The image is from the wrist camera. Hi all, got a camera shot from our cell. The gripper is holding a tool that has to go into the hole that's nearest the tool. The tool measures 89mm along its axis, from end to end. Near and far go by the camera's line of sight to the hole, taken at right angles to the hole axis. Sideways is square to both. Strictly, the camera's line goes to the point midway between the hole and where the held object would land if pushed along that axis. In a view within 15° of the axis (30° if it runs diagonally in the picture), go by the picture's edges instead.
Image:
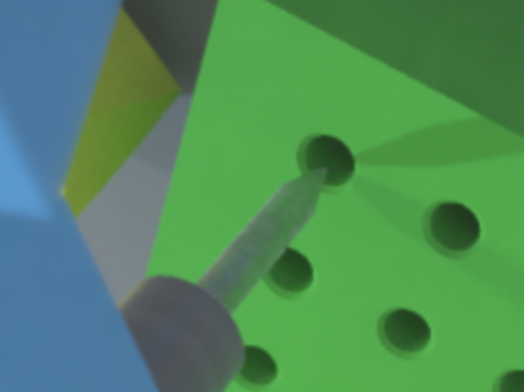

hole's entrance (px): [327, 163]
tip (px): [323, 169]
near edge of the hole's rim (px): [341, 145]
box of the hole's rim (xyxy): [302, 137, 353, 188]
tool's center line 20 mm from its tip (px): [246, 260]
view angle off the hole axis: 33°
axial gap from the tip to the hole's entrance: 1.2 mm
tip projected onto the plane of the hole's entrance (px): [327, 165]
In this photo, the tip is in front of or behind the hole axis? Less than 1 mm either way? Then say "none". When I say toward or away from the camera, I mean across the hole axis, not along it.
none
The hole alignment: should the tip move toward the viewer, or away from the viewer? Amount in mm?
0.2 mm toward
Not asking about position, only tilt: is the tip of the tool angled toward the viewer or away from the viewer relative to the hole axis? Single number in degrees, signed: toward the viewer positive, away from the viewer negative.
+8
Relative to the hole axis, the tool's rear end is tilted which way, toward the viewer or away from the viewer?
away
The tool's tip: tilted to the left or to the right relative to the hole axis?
right
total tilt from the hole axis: 8°
